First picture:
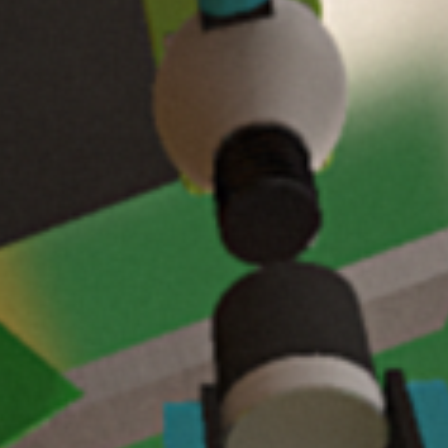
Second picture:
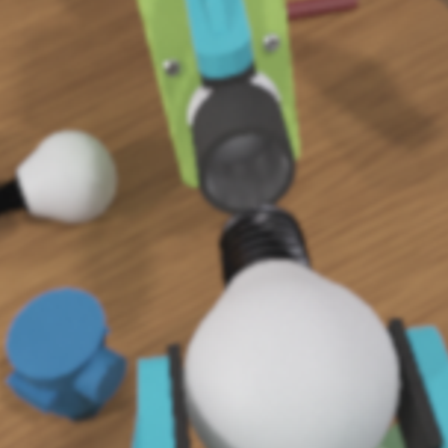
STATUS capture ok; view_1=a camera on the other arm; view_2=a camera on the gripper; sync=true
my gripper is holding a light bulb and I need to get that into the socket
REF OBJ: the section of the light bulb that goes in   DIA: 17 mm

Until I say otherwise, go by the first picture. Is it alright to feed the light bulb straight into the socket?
Yes. It's lined up and straight, so push it straight in.
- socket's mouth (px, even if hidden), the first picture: (285, 321)
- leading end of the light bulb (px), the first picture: (270, 227)
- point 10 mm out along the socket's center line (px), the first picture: (277, 276)
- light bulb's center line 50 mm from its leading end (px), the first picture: (244, 65)
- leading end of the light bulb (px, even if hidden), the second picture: (259, 238)
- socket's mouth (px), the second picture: (246, 173)
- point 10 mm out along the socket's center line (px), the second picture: (252, 201)
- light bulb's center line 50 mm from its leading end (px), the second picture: (300, 442)
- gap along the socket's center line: 21.9 mm
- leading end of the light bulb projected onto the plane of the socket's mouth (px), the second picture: (246, 173)
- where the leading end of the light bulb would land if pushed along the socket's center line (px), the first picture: (285, 321)

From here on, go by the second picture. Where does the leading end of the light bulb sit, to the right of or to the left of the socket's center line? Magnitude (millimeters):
0.0 mm
